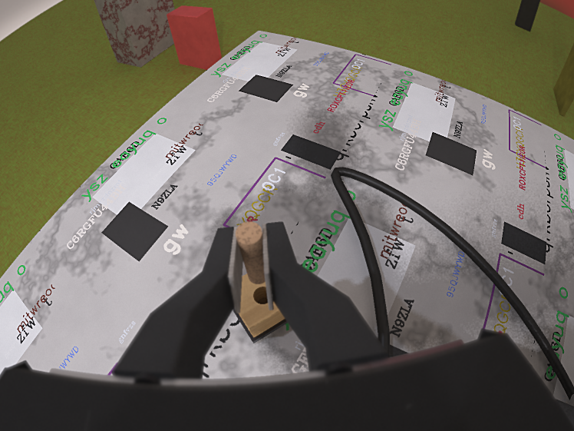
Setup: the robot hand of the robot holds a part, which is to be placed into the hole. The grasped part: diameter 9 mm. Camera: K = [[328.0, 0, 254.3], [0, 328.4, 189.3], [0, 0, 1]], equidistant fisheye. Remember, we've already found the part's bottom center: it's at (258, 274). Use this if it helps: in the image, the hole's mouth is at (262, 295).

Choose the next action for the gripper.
It's lined up and straight, so slide it straight in.
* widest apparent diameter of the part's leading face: 21 px
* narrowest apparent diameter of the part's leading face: 19 px
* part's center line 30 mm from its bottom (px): (250, 242)
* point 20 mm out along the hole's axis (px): (259, 281)
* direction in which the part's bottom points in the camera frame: [0.10, 0.61, 0.79]
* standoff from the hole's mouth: 27.7 mm
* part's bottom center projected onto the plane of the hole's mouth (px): (263, 295)
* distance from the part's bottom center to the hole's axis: 0.3 mm
